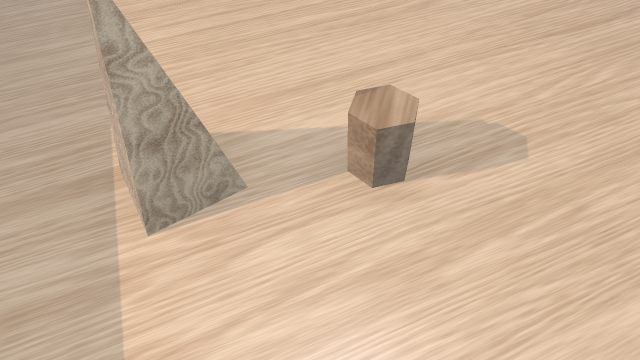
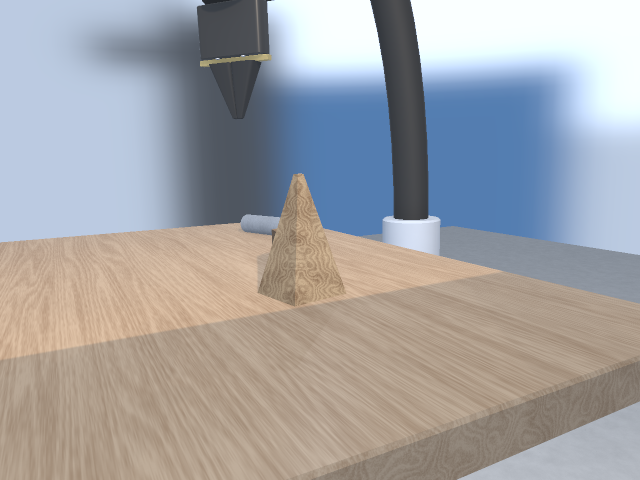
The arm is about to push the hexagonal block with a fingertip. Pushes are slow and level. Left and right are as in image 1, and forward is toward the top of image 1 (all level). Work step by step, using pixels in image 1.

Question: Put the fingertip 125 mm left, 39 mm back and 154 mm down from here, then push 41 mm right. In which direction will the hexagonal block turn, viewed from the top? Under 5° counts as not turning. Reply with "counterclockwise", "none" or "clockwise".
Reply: Center of mass: (381, 137)
Path: (298, 139) to (370, 136)
Looking along the push, its line passes 13 mm left of the center of mass.
Pushing on the left turns it clockwise.
Answer: clockwise
